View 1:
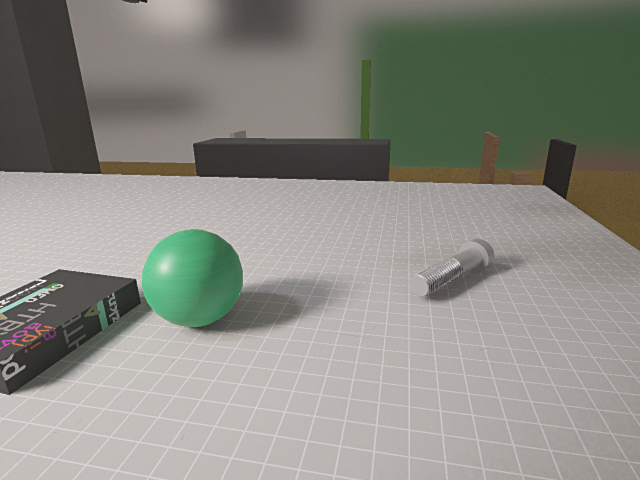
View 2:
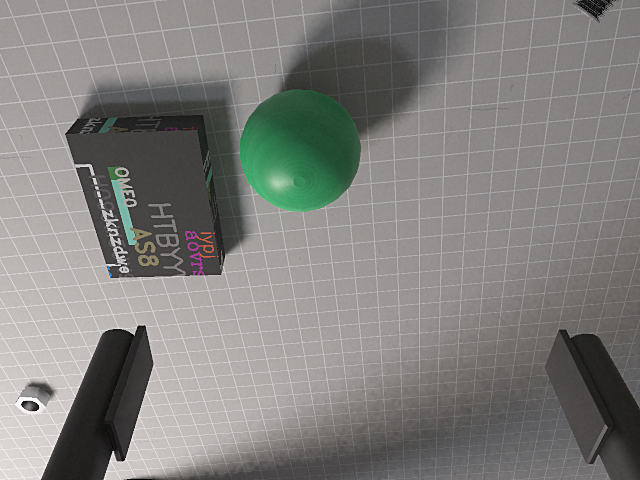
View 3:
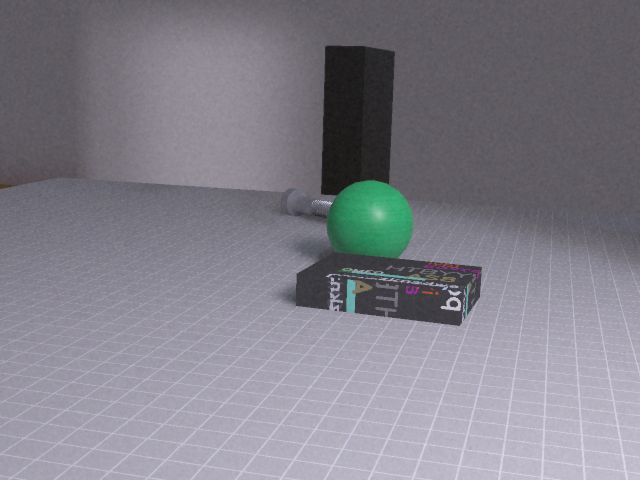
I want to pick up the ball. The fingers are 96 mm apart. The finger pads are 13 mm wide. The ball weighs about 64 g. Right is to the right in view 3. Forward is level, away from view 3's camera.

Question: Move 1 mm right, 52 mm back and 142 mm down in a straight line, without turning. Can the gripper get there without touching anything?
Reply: No
